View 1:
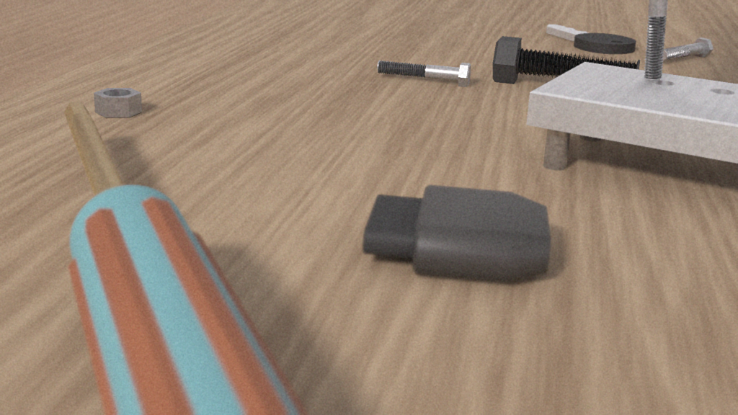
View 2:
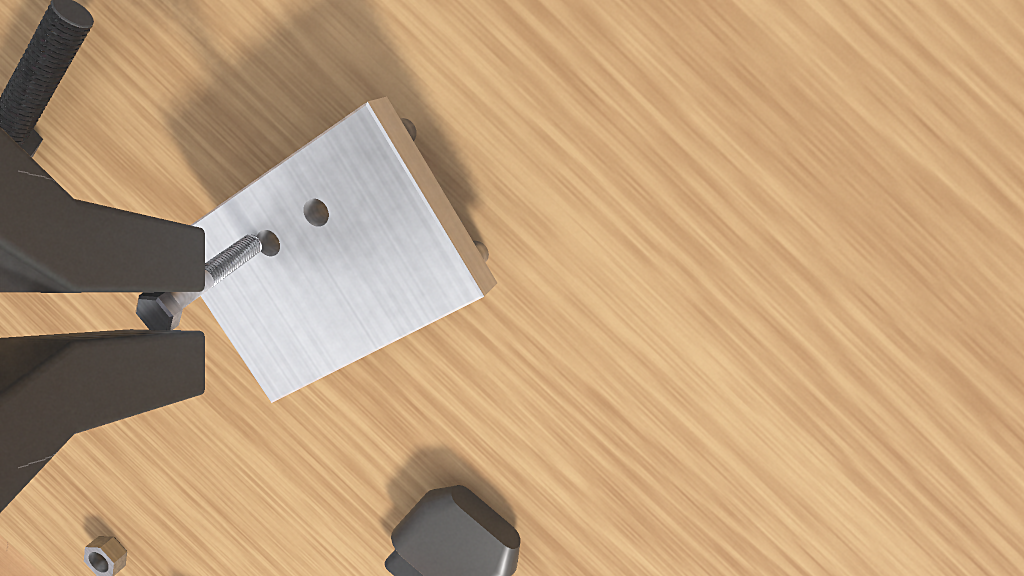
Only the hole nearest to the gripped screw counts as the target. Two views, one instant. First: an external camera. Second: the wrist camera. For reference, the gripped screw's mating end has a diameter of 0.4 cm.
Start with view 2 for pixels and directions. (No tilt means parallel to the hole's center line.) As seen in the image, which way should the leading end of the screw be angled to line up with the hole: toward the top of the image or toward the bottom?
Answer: bottom

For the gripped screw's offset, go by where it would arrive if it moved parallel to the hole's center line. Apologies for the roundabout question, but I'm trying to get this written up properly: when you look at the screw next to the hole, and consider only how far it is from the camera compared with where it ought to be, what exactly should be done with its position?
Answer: Move it closer to the camera

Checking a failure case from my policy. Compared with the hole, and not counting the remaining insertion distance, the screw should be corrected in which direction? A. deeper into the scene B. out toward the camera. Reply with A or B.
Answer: B

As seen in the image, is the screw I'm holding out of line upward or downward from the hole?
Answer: upward

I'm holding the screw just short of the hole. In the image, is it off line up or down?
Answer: up

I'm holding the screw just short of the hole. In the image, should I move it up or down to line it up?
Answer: down
